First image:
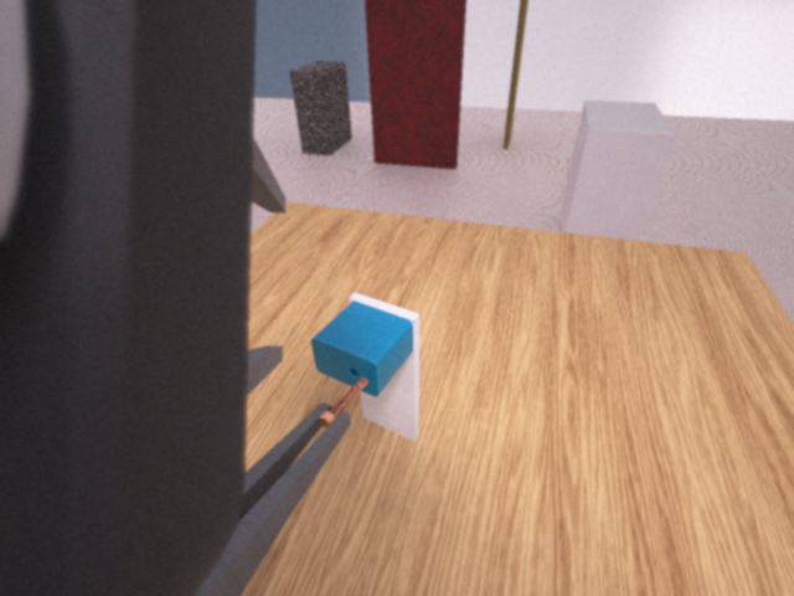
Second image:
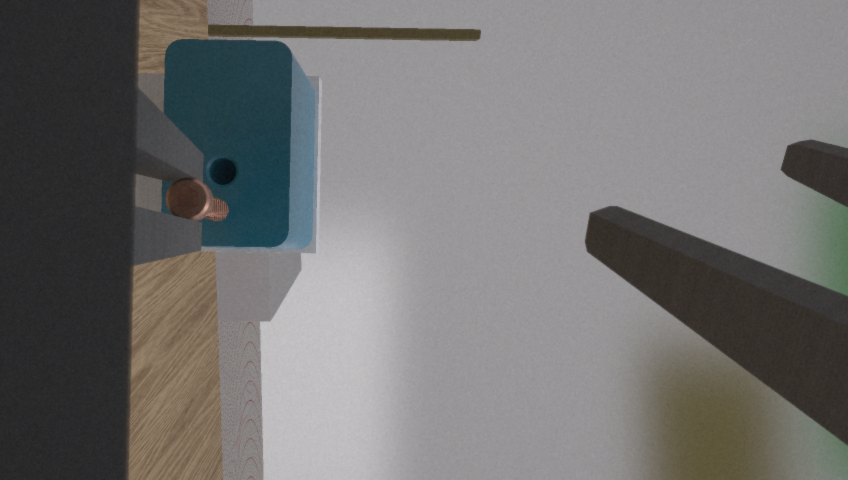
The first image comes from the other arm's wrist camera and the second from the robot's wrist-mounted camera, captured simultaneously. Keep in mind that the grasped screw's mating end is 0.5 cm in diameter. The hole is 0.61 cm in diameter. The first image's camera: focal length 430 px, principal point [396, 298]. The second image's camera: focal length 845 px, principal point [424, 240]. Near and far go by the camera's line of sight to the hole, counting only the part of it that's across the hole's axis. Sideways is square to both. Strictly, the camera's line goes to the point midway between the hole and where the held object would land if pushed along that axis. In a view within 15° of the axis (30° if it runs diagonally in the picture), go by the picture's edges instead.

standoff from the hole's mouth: 1.5 mm
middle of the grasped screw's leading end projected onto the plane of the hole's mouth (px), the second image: [219, 210]
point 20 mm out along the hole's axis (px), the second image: [198, 160]
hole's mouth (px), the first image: [353, 372]
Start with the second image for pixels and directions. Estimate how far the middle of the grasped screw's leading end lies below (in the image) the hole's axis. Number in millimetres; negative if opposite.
+8.9
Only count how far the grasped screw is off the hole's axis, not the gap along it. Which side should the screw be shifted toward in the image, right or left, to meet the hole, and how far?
Right, 0.6 mm
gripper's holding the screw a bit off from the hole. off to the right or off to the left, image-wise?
to the left
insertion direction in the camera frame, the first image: [0.50, -0.52, 0.69]
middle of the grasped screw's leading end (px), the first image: [364, 380]
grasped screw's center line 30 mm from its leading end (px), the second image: [193, 201]
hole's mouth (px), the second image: [222, 171]
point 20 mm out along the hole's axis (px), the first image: [332, 395]
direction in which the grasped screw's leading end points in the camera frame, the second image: [-0.09, 0.02, 1.00]
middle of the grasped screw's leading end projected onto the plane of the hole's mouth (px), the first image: [365, 378]
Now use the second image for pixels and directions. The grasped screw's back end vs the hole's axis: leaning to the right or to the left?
right
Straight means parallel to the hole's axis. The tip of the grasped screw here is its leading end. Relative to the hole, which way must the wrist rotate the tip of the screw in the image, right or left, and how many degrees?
Right, 5 degrees
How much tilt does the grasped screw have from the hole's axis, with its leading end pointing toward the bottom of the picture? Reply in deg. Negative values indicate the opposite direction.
0
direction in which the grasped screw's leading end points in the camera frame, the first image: [0.51, -0.45, 0.74]
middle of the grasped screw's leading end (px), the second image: [217, 210]
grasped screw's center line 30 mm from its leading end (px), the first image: [332, 414]
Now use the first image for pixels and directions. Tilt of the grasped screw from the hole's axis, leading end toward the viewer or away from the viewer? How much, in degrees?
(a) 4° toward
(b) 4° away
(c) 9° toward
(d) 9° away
b
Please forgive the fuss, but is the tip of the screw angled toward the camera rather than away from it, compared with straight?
No
